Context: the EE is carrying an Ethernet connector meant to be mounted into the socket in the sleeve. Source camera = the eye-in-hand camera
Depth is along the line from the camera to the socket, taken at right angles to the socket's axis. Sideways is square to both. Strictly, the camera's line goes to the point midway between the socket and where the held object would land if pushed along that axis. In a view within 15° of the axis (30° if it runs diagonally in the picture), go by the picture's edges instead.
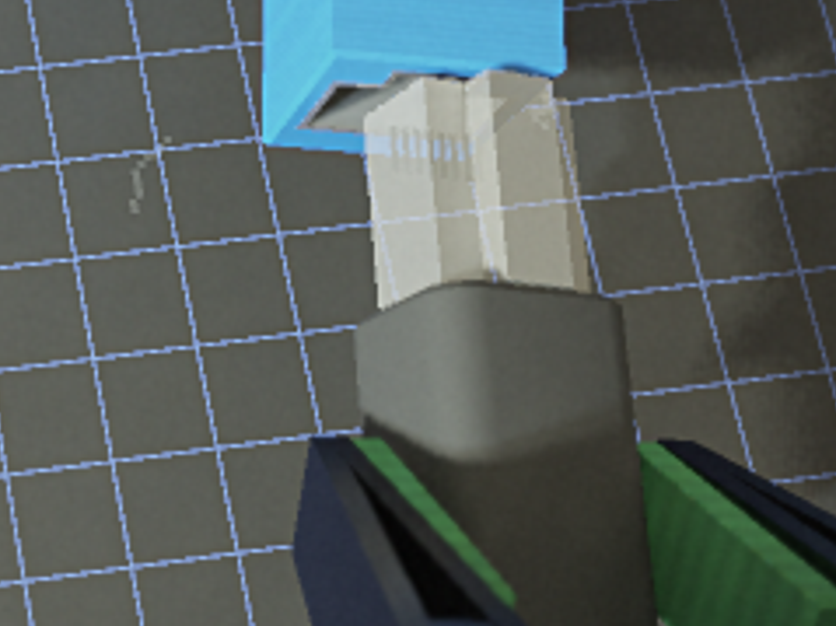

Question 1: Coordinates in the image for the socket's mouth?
[404, 112]

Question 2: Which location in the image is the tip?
[464, 105]

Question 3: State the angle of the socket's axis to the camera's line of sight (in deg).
65.2°

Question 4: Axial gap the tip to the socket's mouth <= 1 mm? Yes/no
Yes

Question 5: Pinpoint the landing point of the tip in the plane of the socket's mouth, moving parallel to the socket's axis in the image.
[464, 97]

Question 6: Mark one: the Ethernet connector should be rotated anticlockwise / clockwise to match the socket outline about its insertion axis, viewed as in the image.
anticlockwise

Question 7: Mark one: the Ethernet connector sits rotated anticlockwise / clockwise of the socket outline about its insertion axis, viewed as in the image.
clockwise

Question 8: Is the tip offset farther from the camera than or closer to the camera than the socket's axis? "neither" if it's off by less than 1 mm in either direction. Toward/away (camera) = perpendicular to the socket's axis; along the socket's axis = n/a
Closer

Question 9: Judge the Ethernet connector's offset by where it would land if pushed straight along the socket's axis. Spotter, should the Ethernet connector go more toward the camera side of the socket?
No

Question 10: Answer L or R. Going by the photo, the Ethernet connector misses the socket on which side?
R

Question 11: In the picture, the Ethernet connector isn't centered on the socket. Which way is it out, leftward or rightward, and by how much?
Rightward, 3.9 mm
